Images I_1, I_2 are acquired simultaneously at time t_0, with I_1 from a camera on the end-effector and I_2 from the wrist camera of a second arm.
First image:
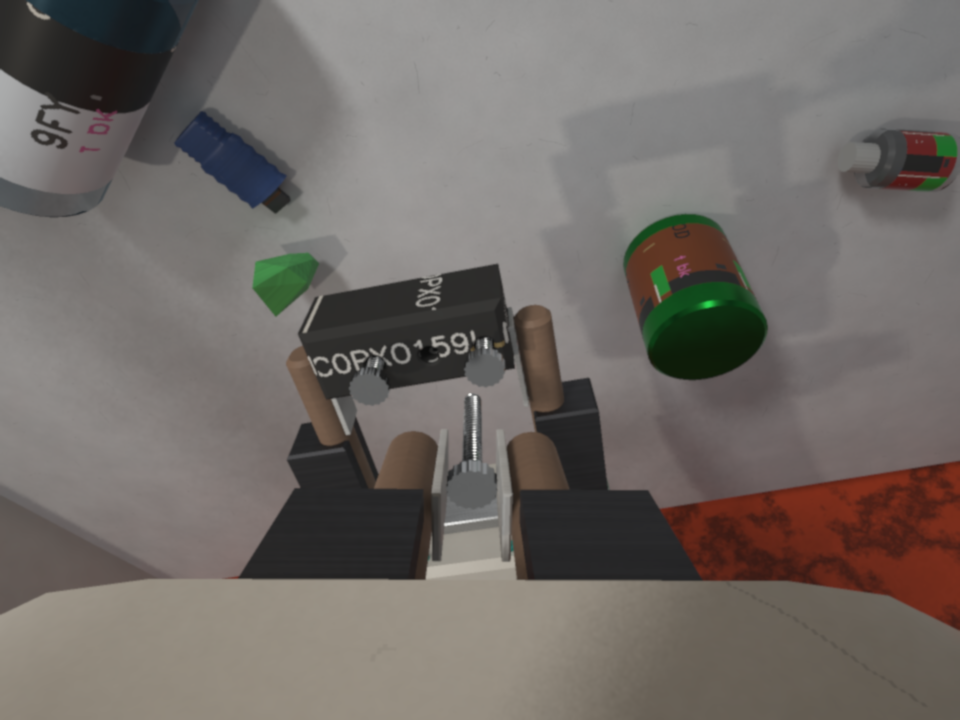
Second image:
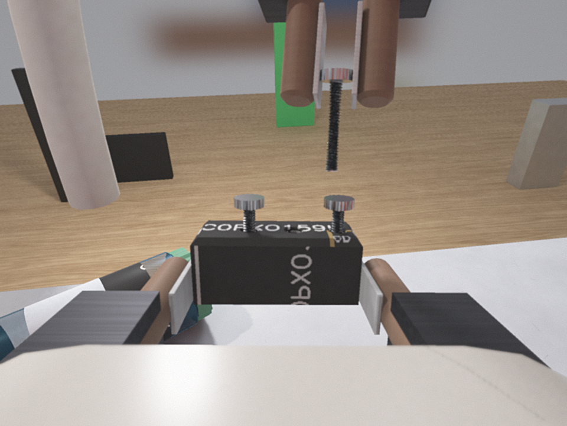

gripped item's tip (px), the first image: [472, 400]
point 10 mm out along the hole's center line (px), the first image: [427, 374]
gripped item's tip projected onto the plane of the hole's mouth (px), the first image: [473, 352]

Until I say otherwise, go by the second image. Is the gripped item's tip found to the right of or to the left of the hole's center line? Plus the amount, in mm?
13.8 mm right
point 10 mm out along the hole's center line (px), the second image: [294, 205]
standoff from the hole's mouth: 24.0 mm

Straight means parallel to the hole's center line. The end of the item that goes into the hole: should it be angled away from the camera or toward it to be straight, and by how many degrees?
Away from the camera, 2.3°
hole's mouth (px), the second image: [293, 229]
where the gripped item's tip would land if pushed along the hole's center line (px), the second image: [328, 231]
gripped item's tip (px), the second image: [331, 170]
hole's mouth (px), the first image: [429, 355]
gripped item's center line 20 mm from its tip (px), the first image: [472, 446]
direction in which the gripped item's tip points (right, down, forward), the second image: [-0.02, 0.97, 0.24]
